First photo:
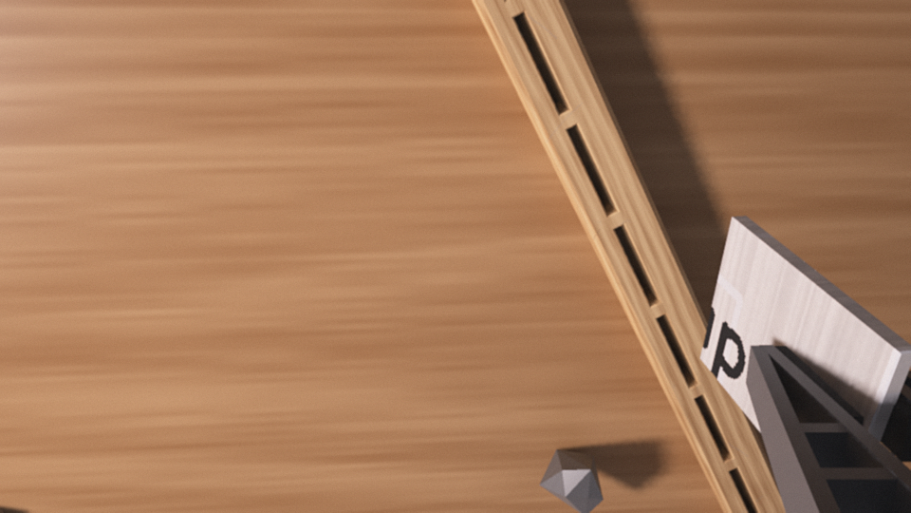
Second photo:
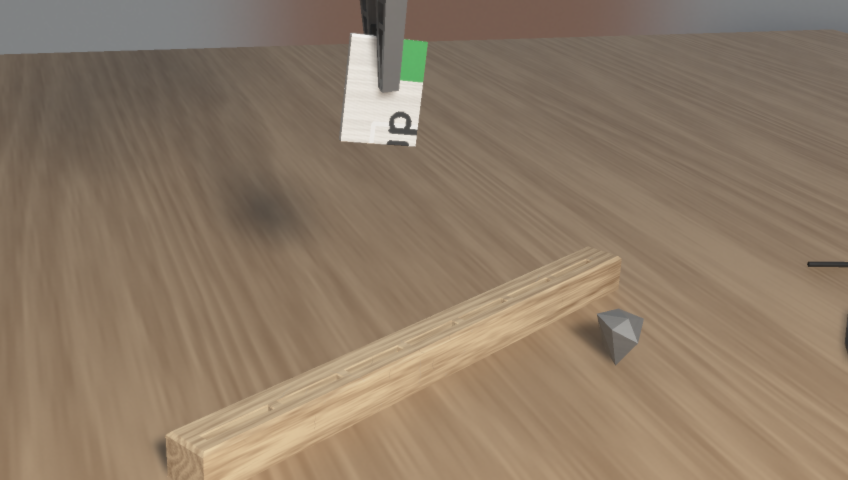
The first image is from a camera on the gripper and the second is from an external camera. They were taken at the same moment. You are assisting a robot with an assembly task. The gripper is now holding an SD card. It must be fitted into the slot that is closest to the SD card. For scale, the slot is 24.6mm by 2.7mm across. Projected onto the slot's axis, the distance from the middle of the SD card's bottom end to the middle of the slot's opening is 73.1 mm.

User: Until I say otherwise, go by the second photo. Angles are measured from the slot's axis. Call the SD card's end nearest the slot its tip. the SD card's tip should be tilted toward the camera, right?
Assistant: no

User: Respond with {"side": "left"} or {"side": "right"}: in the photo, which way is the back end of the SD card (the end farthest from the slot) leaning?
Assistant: {"side": "right"}

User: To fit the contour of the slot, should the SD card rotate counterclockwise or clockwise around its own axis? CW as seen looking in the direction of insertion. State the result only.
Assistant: counterclockwise
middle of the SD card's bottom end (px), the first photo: [721, 290]
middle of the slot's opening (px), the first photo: [593, 171]
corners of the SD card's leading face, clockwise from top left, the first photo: [731, 216], [745, 215], [712, 356], [699, 357]
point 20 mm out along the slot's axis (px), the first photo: [616, 194]
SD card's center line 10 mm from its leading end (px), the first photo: [759, 328]
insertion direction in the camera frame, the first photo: [-0.07, -0.36, 0.93]
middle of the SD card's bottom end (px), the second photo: [377, 143]
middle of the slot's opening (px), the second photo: [374, 358]
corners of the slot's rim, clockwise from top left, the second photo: [345, 369], [397, 345], [403, 348], [351, 372]
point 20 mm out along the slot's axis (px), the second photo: [376, 303]
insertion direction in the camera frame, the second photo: [-0.04, 0.93, 0.35]
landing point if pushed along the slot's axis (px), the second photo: [371, 358]
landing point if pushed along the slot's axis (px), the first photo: [595, 168]

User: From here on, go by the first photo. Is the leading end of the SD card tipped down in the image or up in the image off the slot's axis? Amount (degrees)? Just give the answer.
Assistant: up, 8°

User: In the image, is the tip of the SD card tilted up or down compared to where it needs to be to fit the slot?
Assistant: up
